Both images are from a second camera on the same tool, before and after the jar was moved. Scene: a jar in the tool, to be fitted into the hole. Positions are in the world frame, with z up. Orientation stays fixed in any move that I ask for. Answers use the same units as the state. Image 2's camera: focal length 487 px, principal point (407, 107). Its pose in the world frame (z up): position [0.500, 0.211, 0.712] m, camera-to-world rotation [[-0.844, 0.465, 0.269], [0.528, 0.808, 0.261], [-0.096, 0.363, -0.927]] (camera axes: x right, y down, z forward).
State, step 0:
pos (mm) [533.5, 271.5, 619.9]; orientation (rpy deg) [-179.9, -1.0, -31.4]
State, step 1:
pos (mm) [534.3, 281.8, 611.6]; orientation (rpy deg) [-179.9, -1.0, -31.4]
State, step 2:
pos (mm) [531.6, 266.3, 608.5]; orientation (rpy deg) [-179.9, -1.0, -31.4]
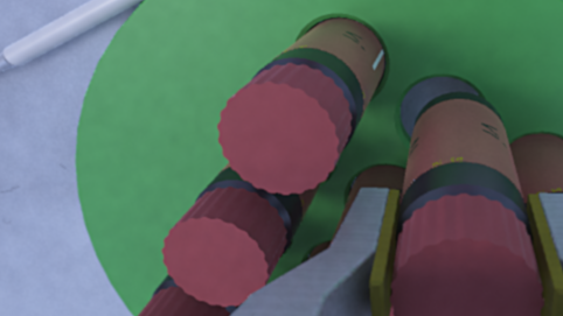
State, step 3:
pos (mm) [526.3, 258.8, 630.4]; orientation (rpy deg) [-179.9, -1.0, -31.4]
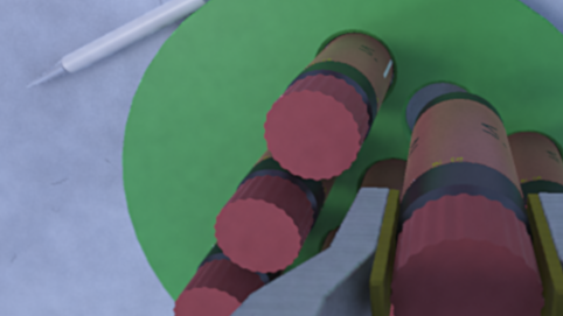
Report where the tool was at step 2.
[531.6, 266.3, 608.5]
